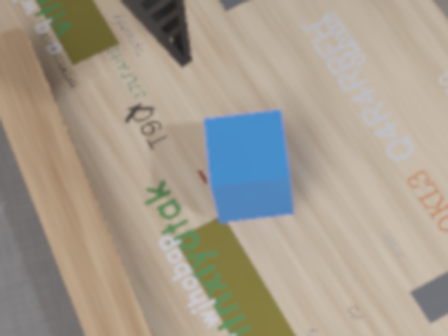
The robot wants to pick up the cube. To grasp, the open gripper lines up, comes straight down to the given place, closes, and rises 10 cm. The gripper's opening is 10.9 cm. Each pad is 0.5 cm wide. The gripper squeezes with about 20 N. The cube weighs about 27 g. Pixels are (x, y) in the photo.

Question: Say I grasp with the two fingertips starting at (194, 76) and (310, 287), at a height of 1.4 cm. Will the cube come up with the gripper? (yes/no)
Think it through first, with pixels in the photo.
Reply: Way in: clear.
The fingers overlap it by 1.7 cm from their tips.
Width at the pads: 3.4 cm
Once gripped, the pads press on it about 15° from head-on.
Weight: about 27 g
Center of mass: (249, 167), 0.3 cm horizontally from the middle of where it's gripped
The pads can hold that.
Answer: yes
